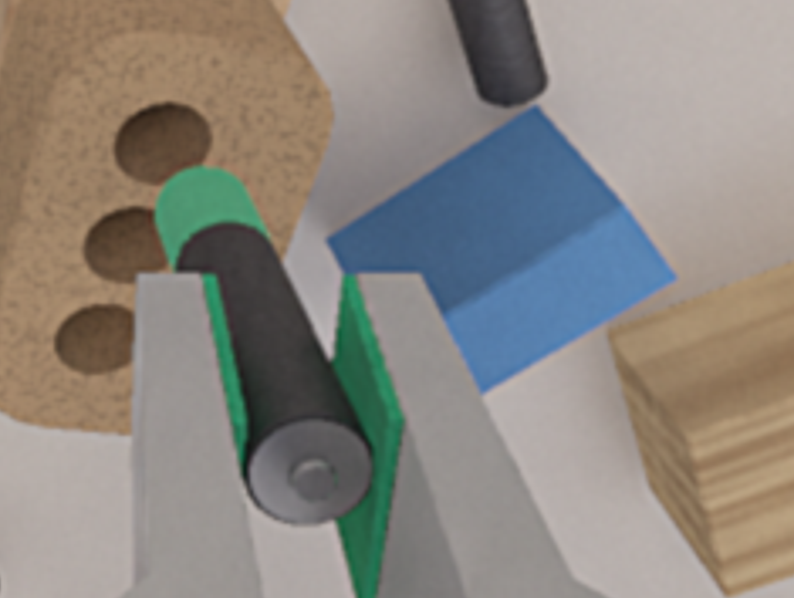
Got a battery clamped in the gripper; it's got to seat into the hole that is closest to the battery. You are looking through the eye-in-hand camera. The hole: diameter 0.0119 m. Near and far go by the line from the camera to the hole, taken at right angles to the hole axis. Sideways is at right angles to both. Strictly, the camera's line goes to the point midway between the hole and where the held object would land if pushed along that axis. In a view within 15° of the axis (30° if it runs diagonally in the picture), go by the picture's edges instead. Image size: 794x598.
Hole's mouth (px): (162, 144)
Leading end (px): (202, 208)
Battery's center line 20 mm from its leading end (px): (242, 307)
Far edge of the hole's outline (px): (178, 181)
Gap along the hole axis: 14 mm
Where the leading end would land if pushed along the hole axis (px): (171, 137)
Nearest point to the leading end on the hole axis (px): (192, 216)
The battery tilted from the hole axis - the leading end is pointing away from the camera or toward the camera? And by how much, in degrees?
11° away
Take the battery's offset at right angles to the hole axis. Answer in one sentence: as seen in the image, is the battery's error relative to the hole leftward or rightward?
Its error is rightward.
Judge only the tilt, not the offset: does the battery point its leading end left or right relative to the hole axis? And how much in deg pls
0°
